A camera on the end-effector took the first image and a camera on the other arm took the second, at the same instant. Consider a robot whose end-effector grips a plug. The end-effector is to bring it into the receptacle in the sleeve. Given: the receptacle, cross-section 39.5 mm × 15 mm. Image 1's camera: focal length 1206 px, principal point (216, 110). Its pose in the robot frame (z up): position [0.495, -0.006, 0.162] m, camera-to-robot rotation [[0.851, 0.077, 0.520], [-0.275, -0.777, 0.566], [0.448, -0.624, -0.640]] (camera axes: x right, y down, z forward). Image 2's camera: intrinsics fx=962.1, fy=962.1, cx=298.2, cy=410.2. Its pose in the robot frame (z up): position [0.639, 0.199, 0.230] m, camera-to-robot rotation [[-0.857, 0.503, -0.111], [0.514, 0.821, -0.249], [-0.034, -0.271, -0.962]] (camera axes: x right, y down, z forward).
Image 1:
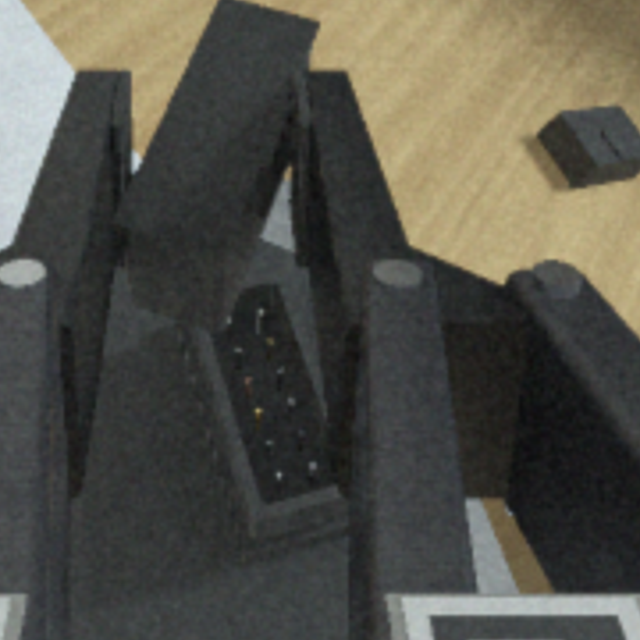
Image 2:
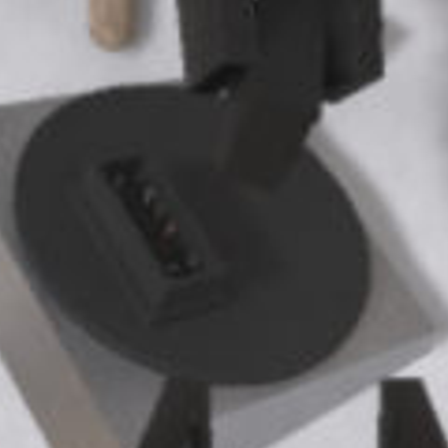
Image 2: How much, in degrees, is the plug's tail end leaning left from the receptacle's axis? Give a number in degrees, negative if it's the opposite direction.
+0.7
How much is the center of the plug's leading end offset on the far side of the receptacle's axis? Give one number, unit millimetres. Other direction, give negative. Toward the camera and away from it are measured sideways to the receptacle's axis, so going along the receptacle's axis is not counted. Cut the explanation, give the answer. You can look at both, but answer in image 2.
-3.7
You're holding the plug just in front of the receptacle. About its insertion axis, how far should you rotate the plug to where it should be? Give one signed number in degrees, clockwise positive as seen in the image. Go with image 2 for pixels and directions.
-36.1°
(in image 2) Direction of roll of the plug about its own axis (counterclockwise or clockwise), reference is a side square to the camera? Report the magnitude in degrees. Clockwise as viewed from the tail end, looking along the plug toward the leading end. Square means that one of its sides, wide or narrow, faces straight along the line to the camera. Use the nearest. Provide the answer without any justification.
counterclockwise, 13.1°
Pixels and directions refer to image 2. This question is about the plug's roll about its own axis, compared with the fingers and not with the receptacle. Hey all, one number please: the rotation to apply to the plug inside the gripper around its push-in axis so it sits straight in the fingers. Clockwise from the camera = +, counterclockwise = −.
-20.1°
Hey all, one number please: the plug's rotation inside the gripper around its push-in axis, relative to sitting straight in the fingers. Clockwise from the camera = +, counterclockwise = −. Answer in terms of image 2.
20.1°
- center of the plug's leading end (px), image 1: (221, 209)
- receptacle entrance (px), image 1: (269, 387)
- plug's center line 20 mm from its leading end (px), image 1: (221, 134)
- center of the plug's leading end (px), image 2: (252, 124)
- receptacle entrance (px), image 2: (157, 216)
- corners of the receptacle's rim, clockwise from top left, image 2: (98, 164), (146, 155), (217, 267), (169, 281)
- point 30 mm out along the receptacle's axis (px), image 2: (190, 136)
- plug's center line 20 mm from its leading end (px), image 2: (283, 56)
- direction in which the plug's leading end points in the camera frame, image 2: [-0.37, 0.48, 0.80]
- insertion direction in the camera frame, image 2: [-0.38, 0.48, 0.79]
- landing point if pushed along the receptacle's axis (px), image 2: (195, 244)
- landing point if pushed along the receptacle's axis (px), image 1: (223, 338)
